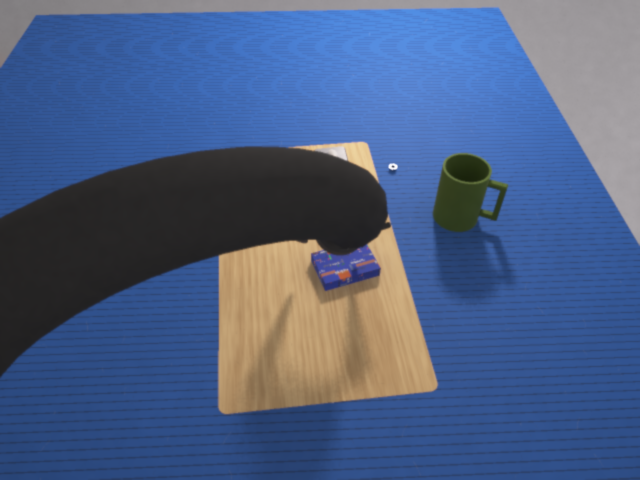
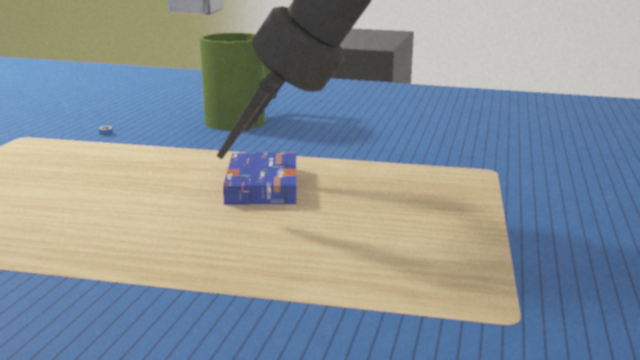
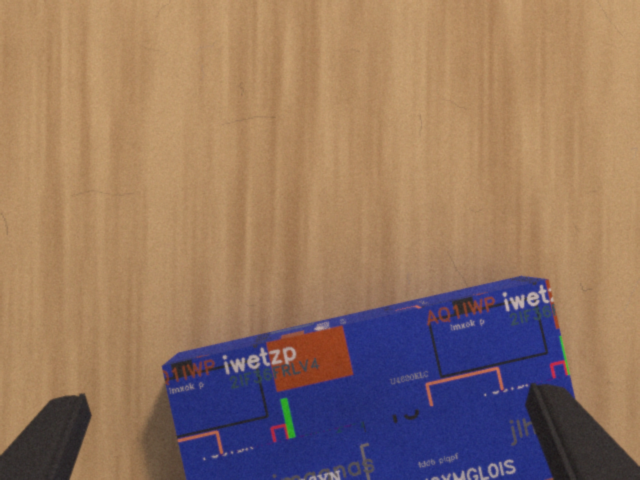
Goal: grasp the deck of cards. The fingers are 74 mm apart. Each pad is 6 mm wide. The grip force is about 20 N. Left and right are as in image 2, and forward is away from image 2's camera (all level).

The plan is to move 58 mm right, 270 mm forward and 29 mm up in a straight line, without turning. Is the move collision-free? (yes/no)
yes
